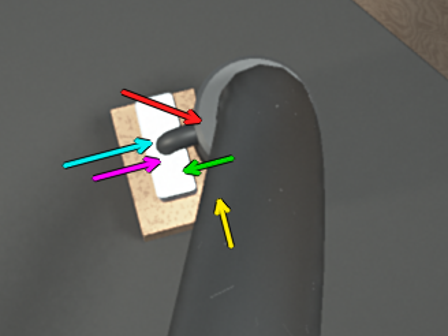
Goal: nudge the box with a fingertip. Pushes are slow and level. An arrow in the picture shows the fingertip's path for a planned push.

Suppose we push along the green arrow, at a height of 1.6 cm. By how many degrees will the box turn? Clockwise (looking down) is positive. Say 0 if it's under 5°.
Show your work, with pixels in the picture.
The push goes from [231, 158] to [186, 170].
In the picture, it goes mostly left.
The center of mass is at [167, 168]. Projected to the push's height, it's at [167, 173].
The push's line passes through the center of mass.
Pushing left, through the center of mass, slides it with almost no turn.
Answer: 0
